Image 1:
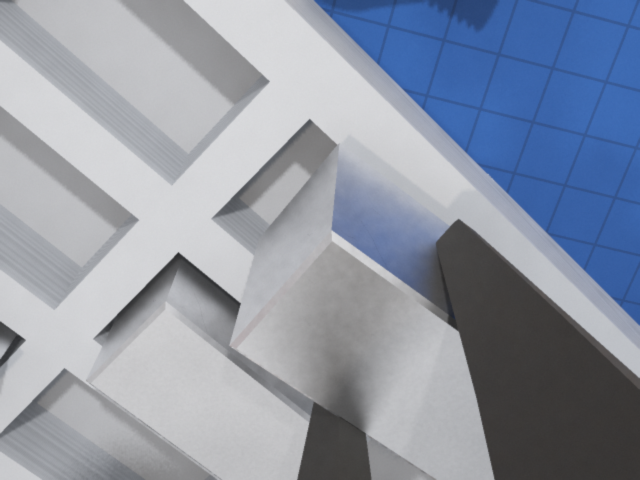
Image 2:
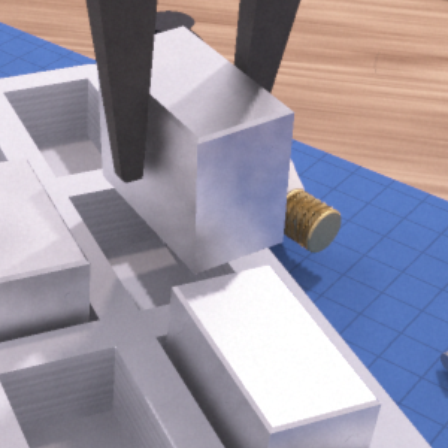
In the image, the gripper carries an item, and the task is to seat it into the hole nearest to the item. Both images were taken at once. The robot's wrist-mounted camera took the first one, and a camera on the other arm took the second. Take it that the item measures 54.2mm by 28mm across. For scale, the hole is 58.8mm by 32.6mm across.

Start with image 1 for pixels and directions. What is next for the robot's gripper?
Swing the item's back end 3° to the right and 2° nearer to the camera, pivoting on its leading end. Twist it 6° clockwise, as seen from its back end. Move the item 9.7 mm to the left and 1.7 mm further from the camera. Then guide it straight in.
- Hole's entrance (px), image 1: x=352, y=253
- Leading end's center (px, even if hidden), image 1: x=397, y=262
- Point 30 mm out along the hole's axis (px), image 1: x=357, y=317
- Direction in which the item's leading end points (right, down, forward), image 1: [0.05, -0.45, 0.89]
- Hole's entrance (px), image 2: x=152, y=239
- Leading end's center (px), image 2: x=188, y=210
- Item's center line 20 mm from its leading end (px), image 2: x=189, y=151
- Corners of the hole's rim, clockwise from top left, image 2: x=68, y=196, x=164, y=178, x=246, y=286, x=139, y=311
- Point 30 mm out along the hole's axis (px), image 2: x=158, y=152
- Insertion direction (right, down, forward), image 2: [-0.01, 0.75, 0.66]
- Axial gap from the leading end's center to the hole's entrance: 11.5 mm
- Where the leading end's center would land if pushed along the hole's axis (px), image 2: x=185, y=242
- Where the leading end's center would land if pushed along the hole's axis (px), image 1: x=393, y=241

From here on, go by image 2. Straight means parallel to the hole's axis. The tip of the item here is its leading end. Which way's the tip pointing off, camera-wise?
Away from the camera.

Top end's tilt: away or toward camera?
toward
